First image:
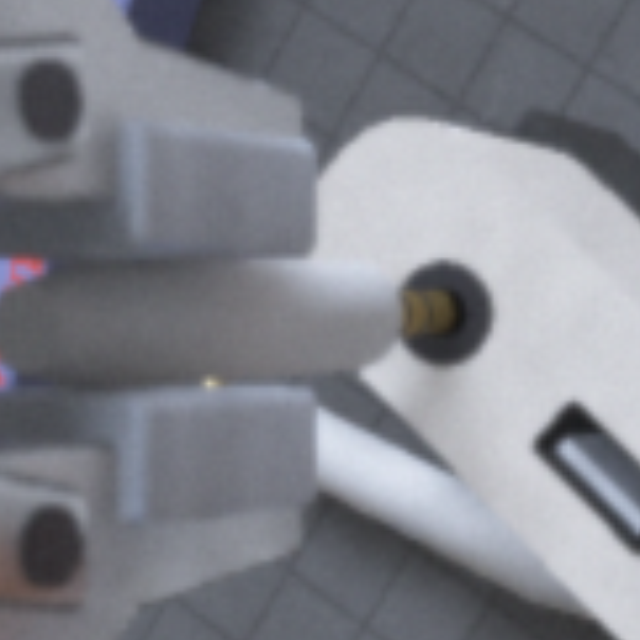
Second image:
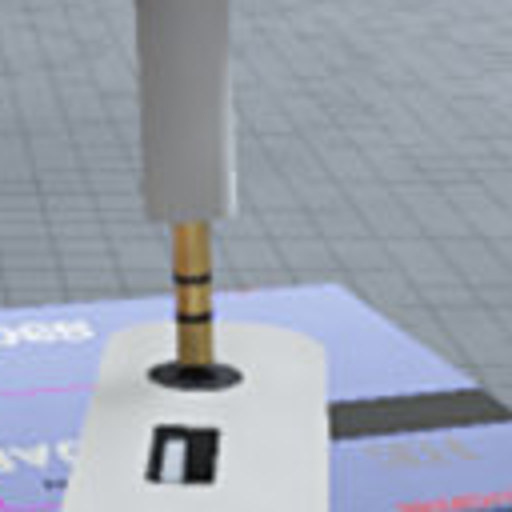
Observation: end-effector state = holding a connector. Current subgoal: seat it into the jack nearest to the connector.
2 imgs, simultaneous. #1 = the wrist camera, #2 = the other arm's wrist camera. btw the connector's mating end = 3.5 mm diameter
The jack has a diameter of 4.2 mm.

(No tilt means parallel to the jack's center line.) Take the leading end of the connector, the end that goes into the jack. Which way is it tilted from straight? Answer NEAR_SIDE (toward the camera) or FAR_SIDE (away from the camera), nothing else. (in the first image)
NEAR_SIDE
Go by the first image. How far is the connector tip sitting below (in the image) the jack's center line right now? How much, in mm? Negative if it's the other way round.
-0.1
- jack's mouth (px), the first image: (443, 313)
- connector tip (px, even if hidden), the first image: (437, 312)
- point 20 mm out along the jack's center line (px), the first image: (343, 312)
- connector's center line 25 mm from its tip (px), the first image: (278, 318)
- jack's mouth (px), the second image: (195, 375)
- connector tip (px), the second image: (196, 364)
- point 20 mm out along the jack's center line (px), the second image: (204, 161)
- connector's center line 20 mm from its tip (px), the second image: (187, 146)
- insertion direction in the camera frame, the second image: [-0.05, 0.97, 0.25]
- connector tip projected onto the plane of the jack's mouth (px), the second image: (195, 375)
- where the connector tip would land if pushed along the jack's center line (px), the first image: (442, 312)
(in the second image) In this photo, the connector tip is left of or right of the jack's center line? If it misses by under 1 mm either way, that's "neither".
neither
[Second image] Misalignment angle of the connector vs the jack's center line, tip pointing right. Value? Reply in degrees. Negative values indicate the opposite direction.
5
